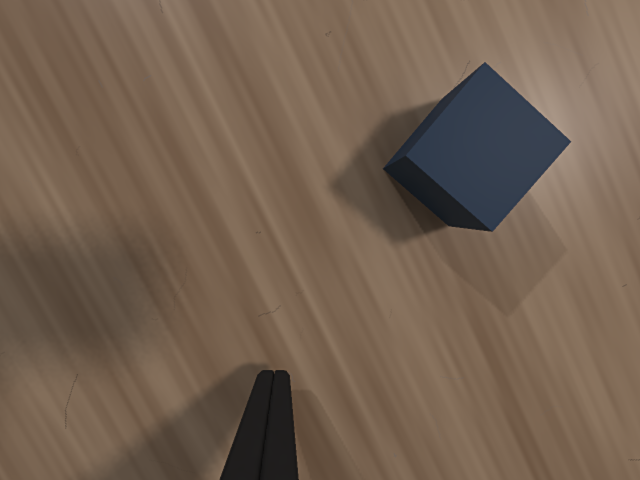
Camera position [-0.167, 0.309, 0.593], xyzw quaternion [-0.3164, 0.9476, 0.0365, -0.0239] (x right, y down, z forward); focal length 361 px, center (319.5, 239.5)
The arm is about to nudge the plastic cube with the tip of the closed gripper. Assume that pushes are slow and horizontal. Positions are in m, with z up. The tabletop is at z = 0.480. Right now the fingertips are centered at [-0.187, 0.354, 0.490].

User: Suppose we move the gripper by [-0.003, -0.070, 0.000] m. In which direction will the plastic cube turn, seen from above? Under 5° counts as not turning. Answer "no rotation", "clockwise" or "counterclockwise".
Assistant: no rotation
